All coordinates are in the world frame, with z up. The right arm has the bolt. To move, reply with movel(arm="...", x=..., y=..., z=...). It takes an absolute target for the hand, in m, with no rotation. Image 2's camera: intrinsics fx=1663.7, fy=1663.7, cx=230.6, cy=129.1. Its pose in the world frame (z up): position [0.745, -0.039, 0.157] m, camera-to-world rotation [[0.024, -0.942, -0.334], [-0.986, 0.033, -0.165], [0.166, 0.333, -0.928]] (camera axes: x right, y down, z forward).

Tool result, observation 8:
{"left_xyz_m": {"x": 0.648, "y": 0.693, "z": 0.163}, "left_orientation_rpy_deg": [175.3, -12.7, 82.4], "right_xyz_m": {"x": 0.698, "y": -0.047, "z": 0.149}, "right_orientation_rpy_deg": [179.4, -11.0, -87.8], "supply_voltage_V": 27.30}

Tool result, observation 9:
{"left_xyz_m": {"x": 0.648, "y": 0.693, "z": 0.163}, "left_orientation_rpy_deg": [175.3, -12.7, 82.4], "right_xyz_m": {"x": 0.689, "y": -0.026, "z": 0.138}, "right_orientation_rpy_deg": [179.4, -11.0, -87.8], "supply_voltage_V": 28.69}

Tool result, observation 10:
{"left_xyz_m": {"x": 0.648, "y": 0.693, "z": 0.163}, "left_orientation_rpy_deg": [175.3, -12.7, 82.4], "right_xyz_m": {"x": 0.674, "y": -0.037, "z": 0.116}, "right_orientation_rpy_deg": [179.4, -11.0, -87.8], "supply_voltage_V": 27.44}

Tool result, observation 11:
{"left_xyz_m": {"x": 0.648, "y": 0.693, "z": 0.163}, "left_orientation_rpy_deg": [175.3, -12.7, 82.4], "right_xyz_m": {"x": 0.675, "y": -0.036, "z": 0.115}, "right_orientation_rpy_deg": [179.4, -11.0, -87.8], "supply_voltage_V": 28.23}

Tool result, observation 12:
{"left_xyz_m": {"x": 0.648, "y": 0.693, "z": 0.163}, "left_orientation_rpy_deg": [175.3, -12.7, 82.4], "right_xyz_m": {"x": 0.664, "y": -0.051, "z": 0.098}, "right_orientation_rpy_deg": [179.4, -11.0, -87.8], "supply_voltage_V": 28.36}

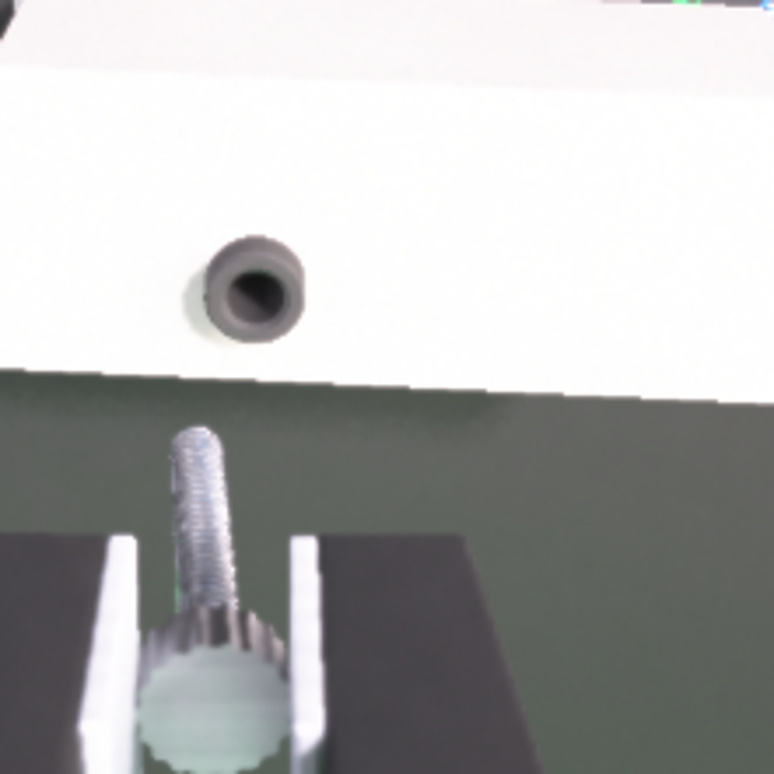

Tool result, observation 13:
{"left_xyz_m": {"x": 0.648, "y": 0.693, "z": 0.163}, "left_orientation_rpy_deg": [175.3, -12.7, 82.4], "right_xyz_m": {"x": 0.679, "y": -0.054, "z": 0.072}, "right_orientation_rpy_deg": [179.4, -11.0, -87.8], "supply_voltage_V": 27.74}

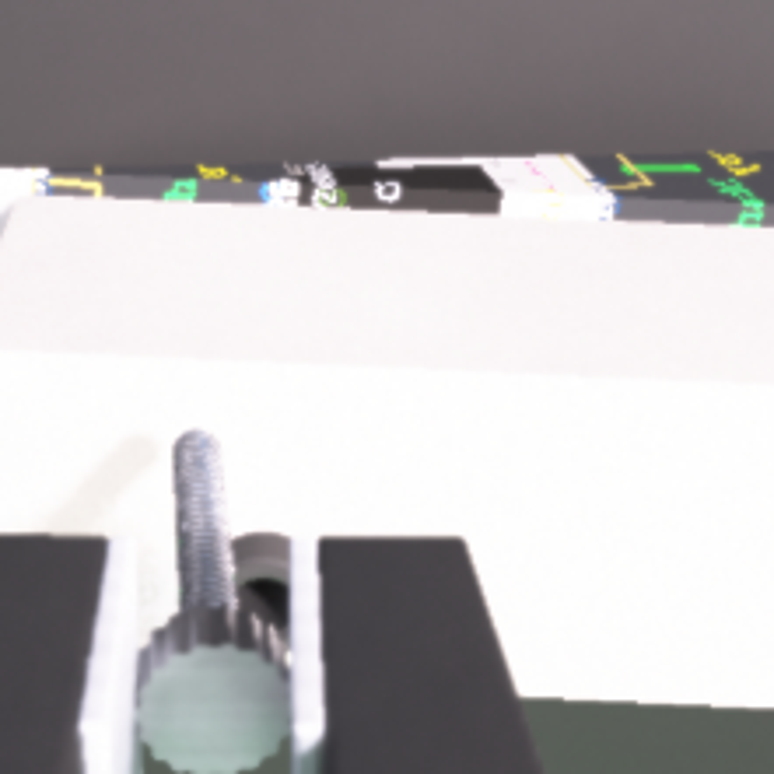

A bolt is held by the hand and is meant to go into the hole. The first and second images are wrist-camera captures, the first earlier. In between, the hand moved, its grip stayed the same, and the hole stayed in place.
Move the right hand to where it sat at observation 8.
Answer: movel(arm="right", x=0.698, y=-0.047, z=0.149)

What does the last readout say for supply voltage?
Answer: 27.74 V
